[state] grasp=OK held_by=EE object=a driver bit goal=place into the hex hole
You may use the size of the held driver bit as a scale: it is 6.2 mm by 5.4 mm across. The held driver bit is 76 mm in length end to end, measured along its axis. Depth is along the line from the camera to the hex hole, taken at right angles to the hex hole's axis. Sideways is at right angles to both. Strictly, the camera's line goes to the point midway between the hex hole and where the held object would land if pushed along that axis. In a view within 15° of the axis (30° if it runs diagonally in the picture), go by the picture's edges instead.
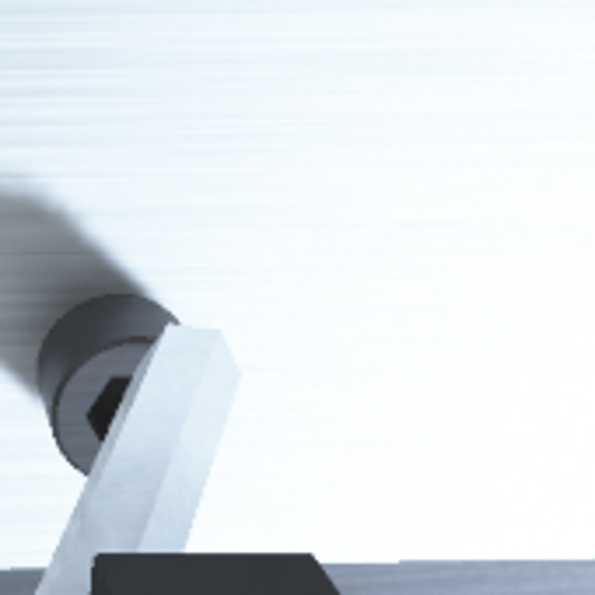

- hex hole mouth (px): (132, 414)
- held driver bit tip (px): (190, 367)
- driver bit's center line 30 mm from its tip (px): (125, 536)
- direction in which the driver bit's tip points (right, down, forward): [0.25, -0.36, 0.90]
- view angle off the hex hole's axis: 25°
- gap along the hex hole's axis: 18.5 mm
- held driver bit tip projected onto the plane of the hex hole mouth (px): (142, 261)
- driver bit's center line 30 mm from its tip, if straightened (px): (293, 594)
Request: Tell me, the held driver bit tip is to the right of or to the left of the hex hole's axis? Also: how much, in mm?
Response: right, 4.5 mm
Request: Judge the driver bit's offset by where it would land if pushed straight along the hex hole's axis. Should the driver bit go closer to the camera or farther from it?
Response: Farther
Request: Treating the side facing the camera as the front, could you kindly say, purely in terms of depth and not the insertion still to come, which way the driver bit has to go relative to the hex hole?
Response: Toward the back
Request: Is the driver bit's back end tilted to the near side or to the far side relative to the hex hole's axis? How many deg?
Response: near side, 12°
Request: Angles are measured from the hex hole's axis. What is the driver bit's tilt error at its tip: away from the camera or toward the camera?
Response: The tip is off by 12° away from the camera.
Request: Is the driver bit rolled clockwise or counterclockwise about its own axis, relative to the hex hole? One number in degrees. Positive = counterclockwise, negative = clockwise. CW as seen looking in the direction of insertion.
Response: -1
